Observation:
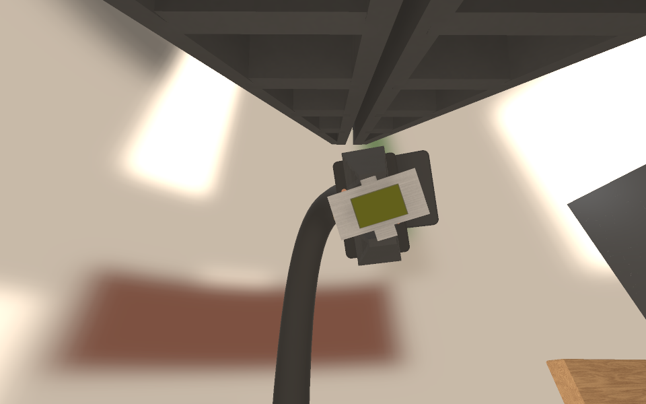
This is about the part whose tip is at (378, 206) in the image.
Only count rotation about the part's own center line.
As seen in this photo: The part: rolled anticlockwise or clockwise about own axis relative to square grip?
anticlockwise
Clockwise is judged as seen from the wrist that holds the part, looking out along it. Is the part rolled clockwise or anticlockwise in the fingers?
clockwise
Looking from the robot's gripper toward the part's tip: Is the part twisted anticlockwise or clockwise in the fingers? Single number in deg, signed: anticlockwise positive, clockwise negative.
-9
